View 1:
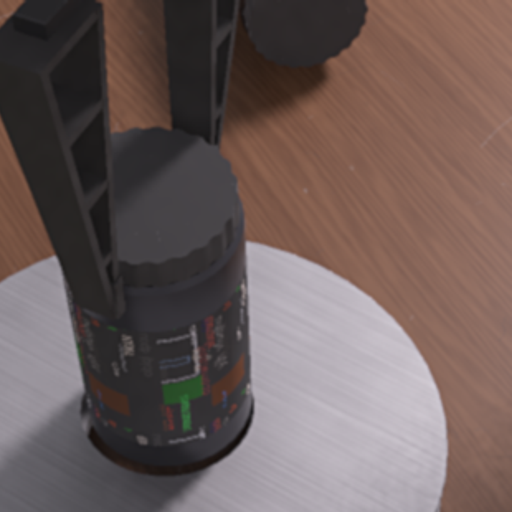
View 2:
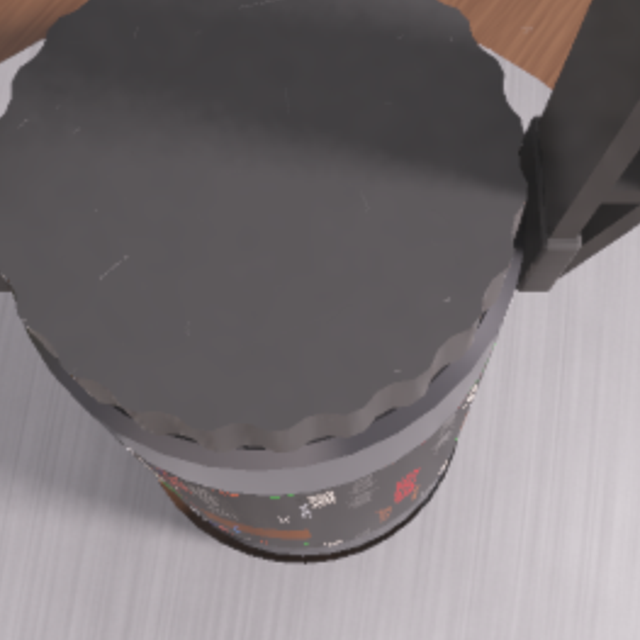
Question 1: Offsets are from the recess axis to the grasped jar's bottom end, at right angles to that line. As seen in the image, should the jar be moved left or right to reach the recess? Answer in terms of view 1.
Left
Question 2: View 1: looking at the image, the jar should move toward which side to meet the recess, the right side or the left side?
the left side
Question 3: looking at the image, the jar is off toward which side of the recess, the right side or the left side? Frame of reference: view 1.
the right side
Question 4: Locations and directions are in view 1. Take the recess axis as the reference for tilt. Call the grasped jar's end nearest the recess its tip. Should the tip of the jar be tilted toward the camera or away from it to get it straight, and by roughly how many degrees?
Toward the camera, 4°
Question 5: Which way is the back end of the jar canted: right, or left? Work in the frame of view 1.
It's canted left.
